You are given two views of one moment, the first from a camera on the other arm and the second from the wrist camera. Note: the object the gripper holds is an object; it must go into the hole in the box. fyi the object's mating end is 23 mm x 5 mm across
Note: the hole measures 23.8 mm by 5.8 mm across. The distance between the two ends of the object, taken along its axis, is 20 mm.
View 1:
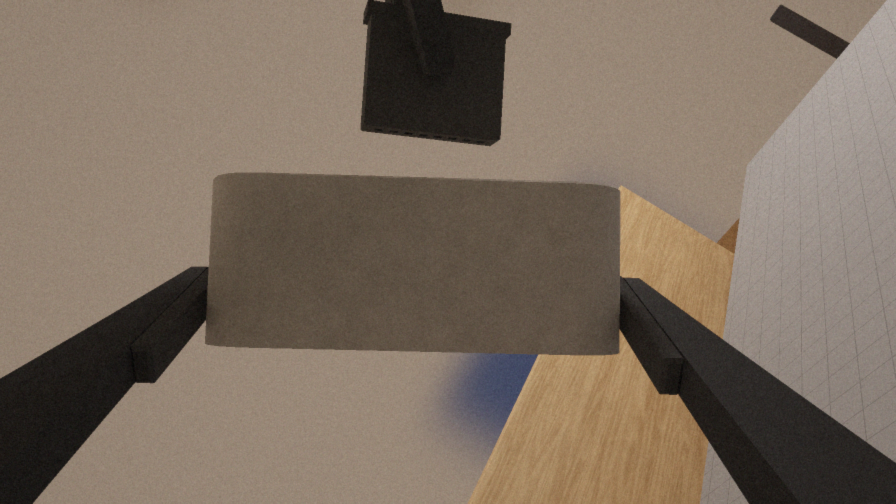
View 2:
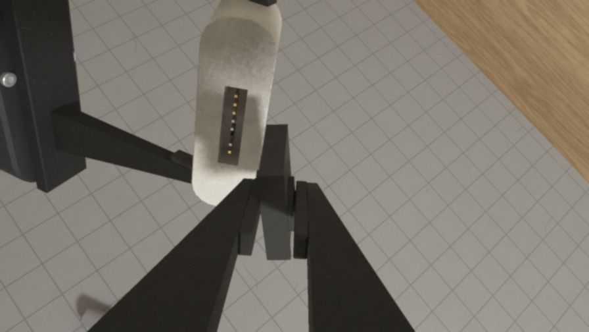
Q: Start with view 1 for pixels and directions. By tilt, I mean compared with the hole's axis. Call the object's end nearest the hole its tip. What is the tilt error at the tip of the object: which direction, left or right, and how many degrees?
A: Left, 2°
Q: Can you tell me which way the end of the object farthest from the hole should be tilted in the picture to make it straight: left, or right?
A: Left
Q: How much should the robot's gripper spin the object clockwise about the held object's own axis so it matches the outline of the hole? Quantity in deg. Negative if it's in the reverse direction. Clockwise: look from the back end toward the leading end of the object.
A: 13
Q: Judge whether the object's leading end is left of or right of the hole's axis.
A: Right
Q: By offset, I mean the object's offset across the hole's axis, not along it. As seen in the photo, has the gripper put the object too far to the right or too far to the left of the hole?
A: It has put it too far to the right.
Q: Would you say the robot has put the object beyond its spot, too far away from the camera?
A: Yes
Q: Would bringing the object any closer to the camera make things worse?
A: No
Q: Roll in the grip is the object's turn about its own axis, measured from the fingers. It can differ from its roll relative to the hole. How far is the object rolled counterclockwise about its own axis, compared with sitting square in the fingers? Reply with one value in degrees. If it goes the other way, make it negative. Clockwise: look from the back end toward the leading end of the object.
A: 6
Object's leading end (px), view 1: [430, 136]
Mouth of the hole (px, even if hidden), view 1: [422, 188]
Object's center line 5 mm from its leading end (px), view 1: [432, 106]
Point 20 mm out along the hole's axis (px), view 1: [426, 54]
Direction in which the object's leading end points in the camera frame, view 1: [-0.06, 1.00, -0.07]
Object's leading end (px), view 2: [280, 163]
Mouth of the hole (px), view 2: [231, 128]
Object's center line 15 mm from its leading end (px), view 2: [276, 204]
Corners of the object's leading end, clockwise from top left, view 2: [266, 123], [287, 123], [293, 198], [274, 198]
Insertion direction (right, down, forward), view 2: [0.03, -0.58, 0.81]
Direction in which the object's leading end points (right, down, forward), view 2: [0.04, -0.61, 0.80]
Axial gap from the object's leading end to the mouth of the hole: 11.2 mm
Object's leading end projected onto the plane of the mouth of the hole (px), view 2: [282, 139]
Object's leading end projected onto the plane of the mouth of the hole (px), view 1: [428, 202]
